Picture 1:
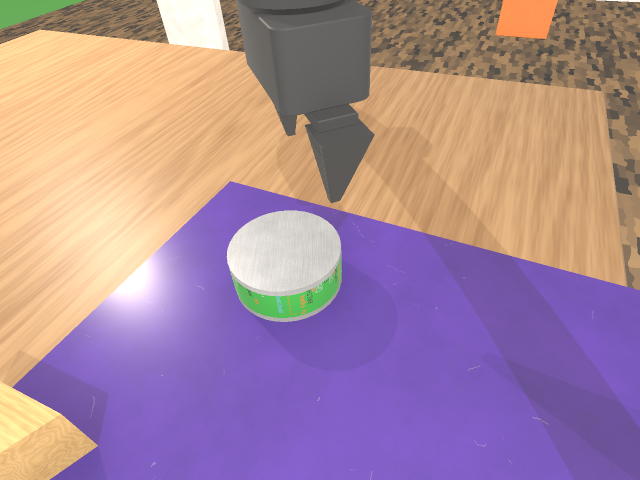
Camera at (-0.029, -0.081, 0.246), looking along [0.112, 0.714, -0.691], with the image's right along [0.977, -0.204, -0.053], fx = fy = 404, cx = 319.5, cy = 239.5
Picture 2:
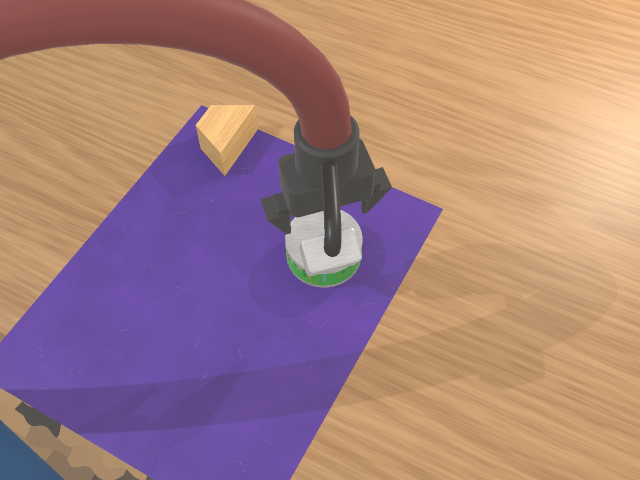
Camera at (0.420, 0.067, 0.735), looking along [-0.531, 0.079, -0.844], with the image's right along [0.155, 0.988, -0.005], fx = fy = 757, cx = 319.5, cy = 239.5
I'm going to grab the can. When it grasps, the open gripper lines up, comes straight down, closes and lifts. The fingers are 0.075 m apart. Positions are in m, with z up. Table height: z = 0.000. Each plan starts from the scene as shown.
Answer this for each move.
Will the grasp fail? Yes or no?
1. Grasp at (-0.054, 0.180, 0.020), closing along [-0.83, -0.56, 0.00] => Yes
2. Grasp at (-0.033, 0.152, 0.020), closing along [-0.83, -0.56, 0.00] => Yes
